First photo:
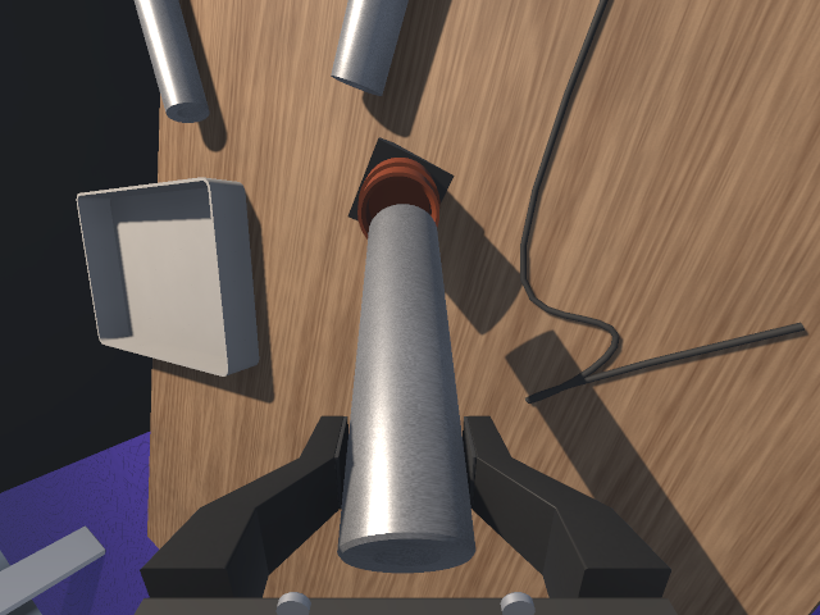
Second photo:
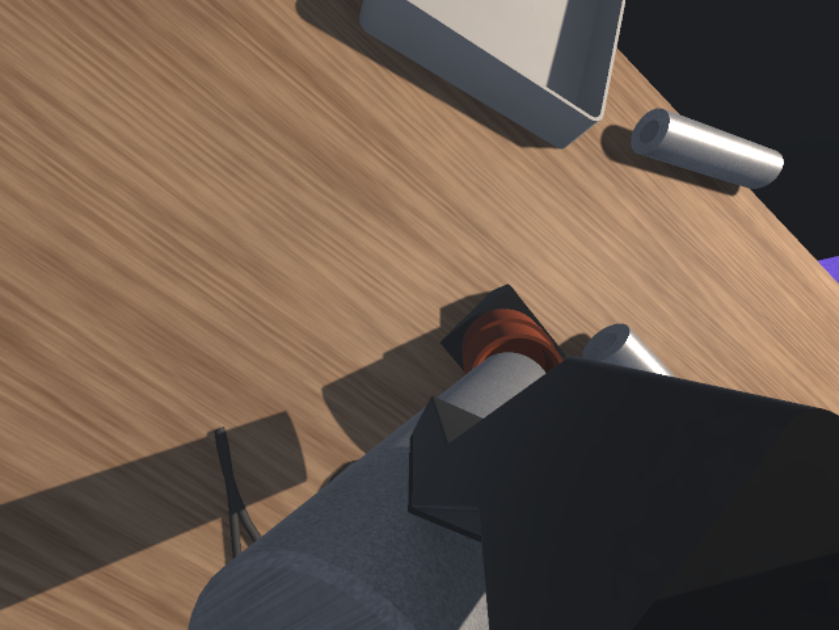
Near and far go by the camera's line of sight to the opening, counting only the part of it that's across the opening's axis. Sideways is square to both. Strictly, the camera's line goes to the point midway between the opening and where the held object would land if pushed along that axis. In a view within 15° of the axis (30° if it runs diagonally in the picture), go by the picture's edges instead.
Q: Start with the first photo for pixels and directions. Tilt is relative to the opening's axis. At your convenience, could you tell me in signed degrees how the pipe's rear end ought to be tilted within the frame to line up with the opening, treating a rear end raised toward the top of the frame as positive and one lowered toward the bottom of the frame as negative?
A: +18.3°
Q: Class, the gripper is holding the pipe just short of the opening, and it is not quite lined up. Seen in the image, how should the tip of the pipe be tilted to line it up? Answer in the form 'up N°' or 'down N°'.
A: down 18.3°
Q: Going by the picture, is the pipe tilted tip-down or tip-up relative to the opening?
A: tip-up
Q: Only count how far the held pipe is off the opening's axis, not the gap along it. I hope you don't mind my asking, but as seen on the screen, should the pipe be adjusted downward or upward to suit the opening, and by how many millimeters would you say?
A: Upward, 5 mm
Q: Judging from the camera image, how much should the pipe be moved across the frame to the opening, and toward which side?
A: 2 mm toward the left
